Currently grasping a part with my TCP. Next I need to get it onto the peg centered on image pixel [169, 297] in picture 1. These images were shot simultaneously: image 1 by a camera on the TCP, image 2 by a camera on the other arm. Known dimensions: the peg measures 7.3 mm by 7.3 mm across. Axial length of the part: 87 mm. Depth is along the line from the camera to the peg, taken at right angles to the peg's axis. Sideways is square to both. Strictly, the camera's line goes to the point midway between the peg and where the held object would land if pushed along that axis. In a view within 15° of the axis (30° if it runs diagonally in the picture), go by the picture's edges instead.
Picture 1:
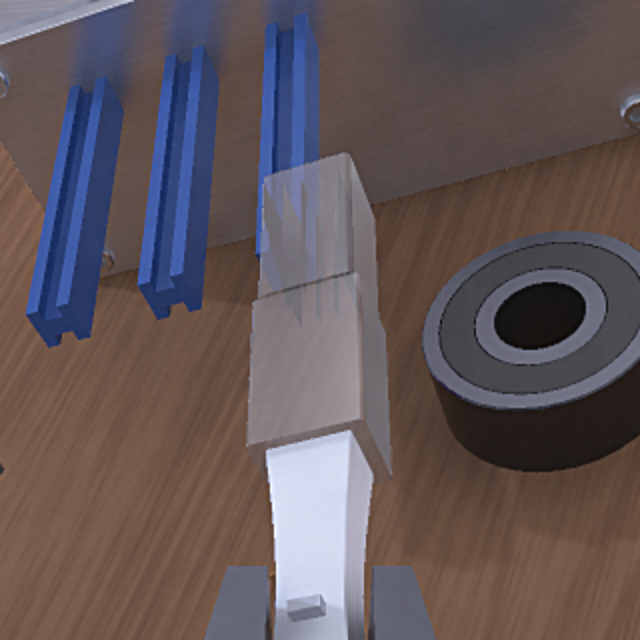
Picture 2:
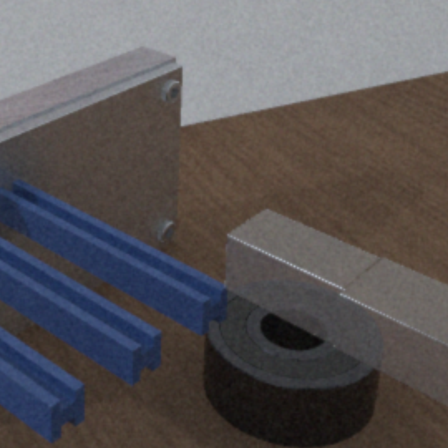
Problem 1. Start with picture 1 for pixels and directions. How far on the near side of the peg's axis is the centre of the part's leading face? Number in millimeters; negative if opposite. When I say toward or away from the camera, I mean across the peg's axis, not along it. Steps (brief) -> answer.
Picture 1: leading end at (320, 199), peg at (169, 297)
Picture 2: leading end at (245, 248), peg at (147, 358)
Let g be the gap along the axis, d the offset away from picture 1's camera, and s the offset to the right in picture 1
s ≈ 20.9 mm
In picture 1 it looks -15.8 mm out along the axis: 0.68 g + 0.73 d - 0.06 s = -15.8
In picture 2 it looks -26.6 mm across the axis (down is positive): 0.92 d - 0.39 s = -26.6
Solving: g = 0.1 mm, d = -20.1 mm
Answer: 20.1

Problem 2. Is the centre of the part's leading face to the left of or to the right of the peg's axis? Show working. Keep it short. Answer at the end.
Leading end at (320, 199), peg at (169, 297)
Gap along the axis ≈ 0.2 mm
Pushed straight on, it lands at (320, 198)
Its miss has a component of 144.5 px right
Scale that way ≈ 6.92 px/mm
Offset = 144.5 / 6.92 = 20.9 mm
Answer: Right
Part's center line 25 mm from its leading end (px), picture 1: (320, 326)
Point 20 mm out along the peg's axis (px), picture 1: (160, 394)
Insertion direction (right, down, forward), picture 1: [0.00, -0.83, 0.56]
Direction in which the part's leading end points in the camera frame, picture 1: [0.00, -0.83, 0.56]
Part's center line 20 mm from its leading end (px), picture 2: (340, 293)
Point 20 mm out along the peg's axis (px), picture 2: (241, 417)
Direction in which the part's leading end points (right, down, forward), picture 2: [-0.70, -0.27, 0.66]
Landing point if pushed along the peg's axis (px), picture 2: (244, 248)

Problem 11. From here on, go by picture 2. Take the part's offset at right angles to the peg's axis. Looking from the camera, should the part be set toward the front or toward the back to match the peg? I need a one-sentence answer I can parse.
It should be set toward the front.

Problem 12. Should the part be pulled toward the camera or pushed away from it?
pulled
